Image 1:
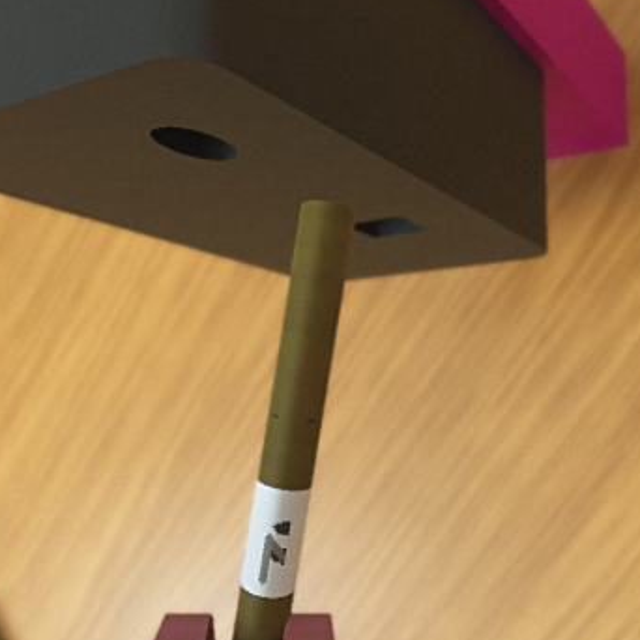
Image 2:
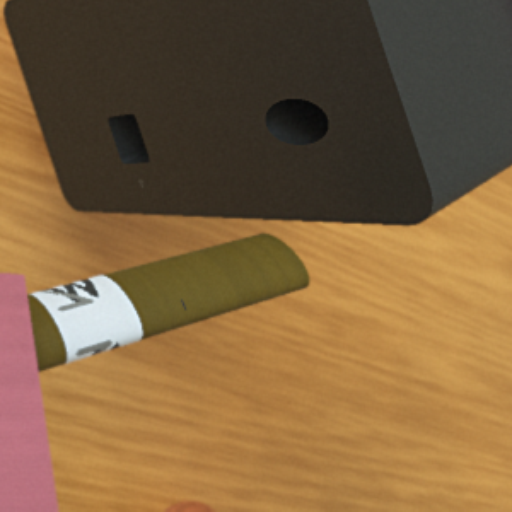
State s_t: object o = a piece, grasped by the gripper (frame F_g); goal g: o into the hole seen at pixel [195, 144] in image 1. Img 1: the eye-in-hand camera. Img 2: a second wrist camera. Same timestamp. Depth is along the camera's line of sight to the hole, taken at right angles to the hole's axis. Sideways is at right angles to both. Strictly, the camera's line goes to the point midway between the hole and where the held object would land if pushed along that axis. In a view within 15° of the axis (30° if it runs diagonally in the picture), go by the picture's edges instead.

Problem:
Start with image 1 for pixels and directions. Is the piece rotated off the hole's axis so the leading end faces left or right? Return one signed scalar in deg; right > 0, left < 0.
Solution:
9

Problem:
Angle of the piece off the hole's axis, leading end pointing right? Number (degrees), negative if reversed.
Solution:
9

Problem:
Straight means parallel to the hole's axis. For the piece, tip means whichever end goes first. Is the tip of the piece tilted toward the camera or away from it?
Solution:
toward

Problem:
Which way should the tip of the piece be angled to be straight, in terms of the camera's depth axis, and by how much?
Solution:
Away from the camera, 7°

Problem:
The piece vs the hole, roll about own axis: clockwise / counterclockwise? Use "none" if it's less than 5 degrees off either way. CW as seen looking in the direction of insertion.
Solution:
Clockwise

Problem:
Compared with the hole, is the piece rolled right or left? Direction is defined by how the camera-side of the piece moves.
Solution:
Right

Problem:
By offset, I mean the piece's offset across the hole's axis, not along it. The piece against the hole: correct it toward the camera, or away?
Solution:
away
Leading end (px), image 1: (328, 210)
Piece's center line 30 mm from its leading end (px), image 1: (264, 609)
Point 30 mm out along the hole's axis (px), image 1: (189, 516)
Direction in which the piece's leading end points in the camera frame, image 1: [0.16, -0.99, -0.02]
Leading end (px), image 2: (281, 260)
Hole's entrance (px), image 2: (295, 122)
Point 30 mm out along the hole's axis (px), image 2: (66, 229)
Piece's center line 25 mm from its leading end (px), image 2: (74, 319)
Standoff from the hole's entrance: 7.2 mm
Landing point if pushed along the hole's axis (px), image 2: (327, 233)
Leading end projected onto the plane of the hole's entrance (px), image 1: (329, 116)

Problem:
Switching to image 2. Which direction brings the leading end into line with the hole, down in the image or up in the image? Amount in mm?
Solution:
Up, 11.6 mm

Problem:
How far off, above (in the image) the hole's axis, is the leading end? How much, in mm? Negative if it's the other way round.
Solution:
-11.6

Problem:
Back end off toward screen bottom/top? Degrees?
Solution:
Toward screen top, 10°

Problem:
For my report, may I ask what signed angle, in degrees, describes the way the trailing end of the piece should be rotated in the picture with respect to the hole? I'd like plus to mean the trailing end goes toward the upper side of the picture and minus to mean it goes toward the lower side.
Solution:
-10°
